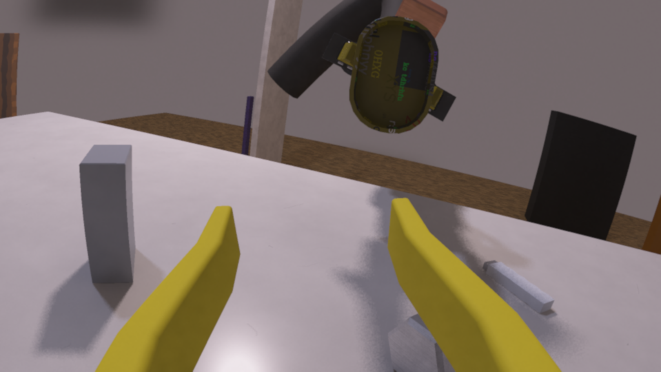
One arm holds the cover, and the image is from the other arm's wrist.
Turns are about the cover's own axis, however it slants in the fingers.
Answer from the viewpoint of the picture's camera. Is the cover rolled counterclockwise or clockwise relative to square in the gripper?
counterclockwise
